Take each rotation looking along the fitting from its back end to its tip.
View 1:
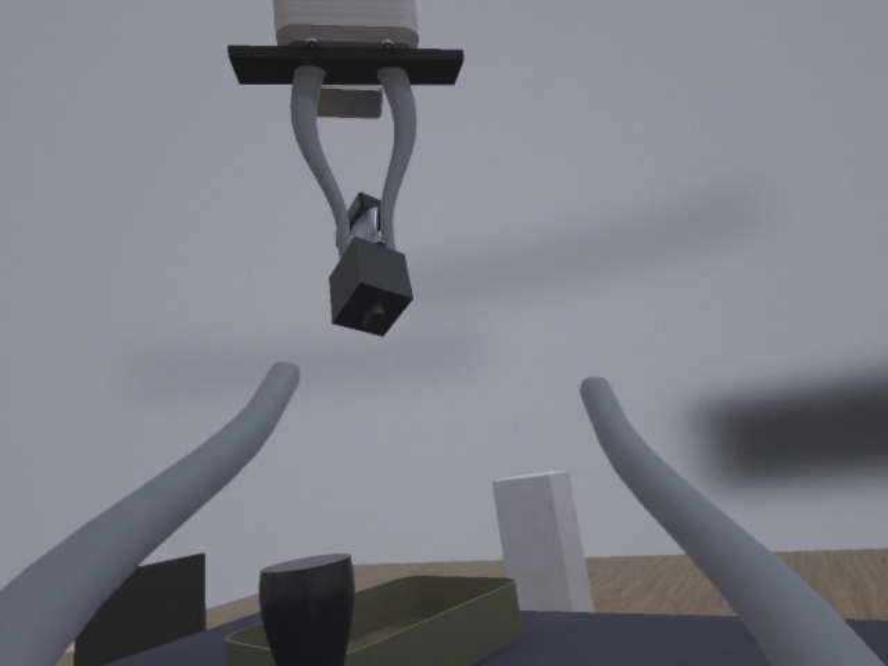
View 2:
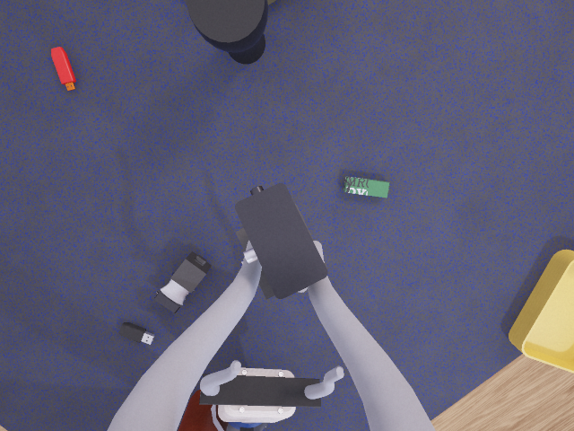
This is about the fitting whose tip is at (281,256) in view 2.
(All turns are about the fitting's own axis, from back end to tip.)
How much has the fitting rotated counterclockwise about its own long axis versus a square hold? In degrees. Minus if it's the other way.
+28.3
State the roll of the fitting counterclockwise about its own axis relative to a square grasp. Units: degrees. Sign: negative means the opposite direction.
+28.3
